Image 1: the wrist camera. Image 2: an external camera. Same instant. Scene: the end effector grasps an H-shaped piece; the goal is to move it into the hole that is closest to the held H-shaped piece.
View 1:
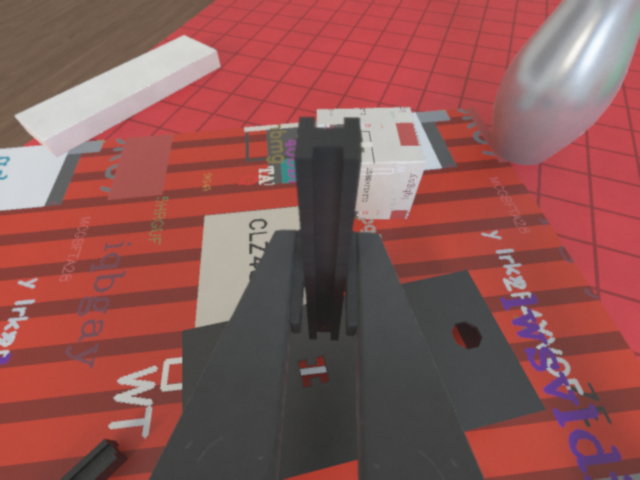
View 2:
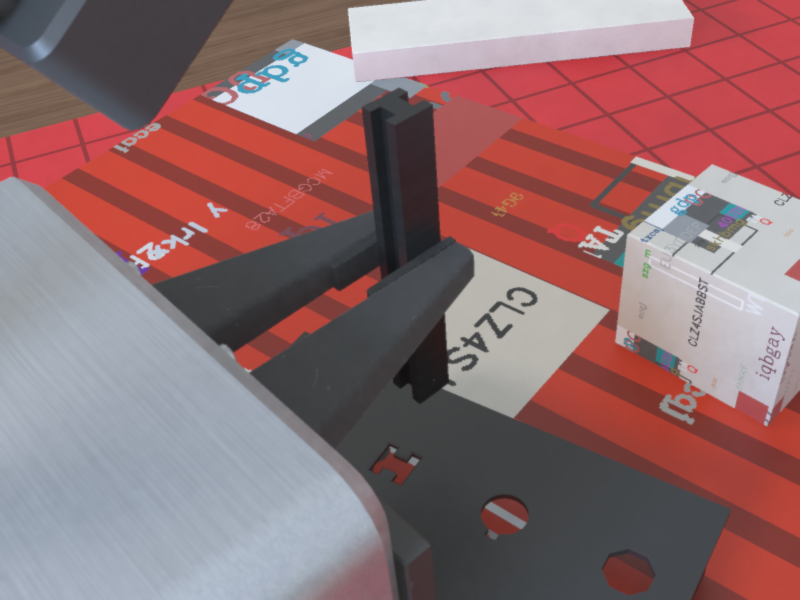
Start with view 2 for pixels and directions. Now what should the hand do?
Turn the H-shaped piece 16° counterclockwise, as seen from its top. Move the H-shaped piece 9.4 mm left and 2.4 mm toward the camera. Then push it straight in.
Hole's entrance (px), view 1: [313, 370]
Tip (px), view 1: [324, 326]
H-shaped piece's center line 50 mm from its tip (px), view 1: [325, 253]
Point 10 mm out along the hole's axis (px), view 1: [313, 364]
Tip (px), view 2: [421, 383]
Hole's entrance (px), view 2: [394, 462]
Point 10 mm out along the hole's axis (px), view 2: [392, 440]
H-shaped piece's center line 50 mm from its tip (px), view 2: [408, 237]
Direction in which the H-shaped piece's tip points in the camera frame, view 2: [0.07, 0.74, 0.67]
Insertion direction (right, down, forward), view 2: [0.07, 0.74, 0.67]
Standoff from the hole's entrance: 29.4 mm
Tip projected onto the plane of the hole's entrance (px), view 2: [426, 452]
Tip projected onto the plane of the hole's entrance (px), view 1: [323, 350]
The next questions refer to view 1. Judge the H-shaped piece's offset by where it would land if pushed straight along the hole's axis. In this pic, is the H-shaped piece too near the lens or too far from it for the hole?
Too far
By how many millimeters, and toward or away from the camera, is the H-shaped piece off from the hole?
8.7 mm away from the camera.
